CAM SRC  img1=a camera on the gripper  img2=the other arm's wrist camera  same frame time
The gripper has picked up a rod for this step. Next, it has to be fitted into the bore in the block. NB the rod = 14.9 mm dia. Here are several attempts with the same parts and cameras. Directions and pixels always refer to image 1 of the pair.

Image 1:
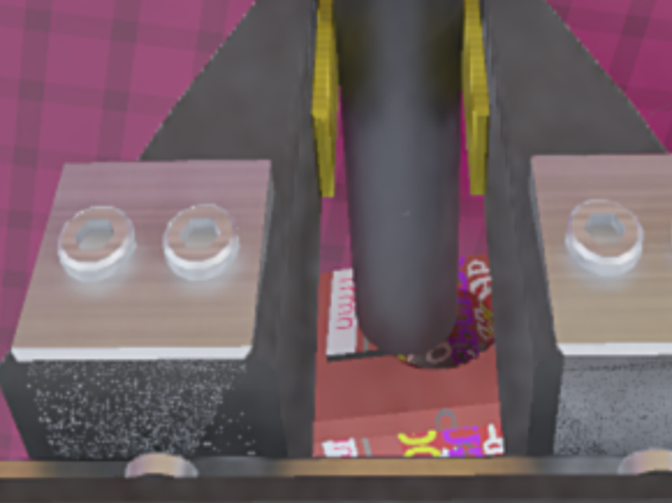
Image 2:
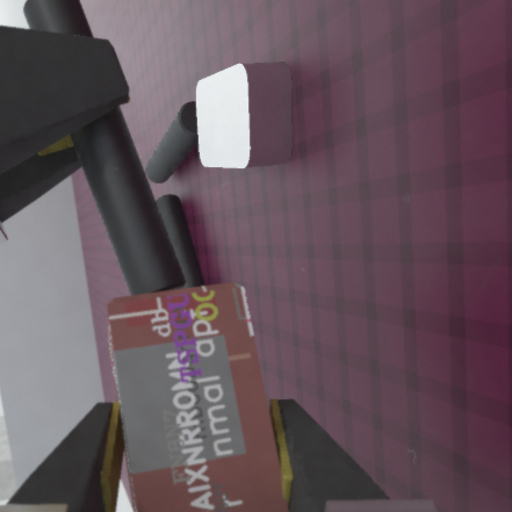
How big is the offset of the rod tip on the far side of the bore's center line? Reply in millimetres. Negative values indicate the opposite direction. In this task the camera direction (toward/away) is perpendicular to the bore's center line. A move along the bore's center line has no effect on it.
-1.6
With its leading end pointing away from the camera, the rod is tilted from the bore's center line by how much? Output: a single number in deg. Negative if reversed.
14

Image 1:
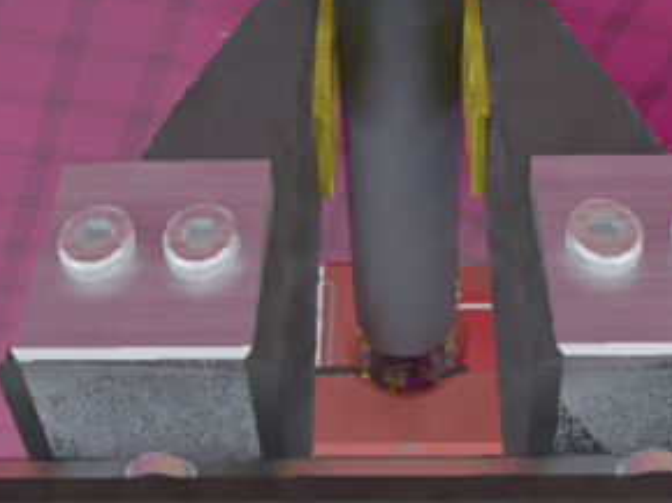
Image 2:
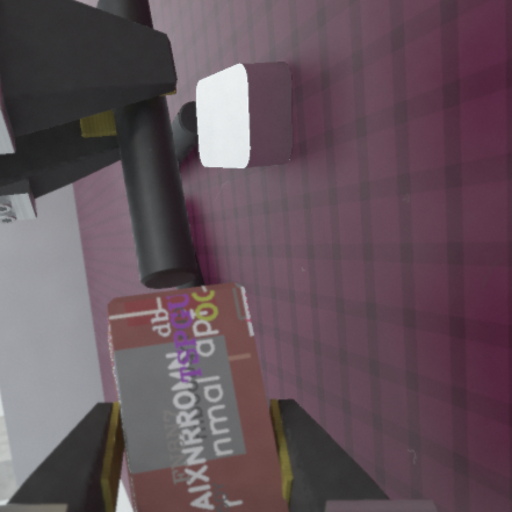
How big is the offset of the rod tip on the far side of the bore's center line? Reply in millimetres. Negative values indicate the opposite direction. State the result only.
0.0
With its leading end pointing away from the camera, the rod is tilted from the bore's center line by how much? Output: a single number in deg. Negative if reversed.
0

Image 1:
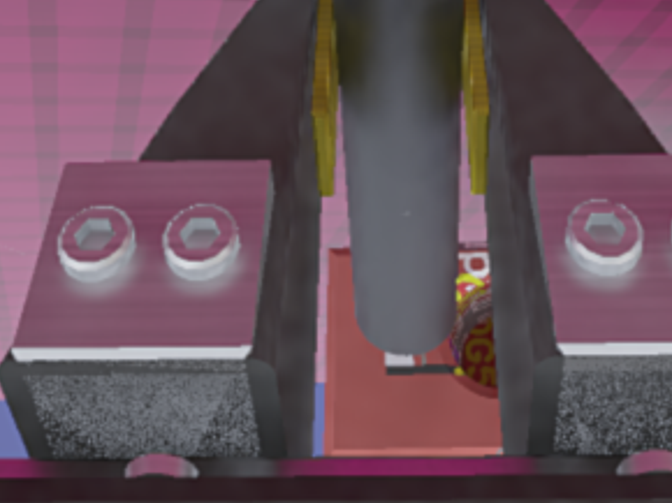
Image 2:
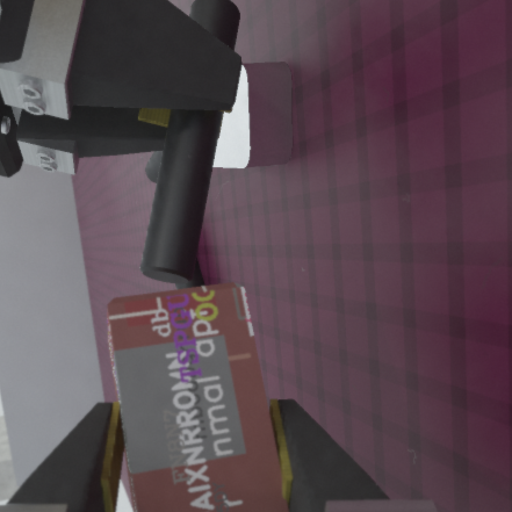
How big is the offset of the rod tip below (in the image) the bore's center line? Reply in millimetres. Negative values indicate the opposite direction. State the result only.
-0.8
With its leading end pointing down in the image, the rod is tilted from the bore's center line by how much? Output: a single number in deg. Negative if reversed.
19
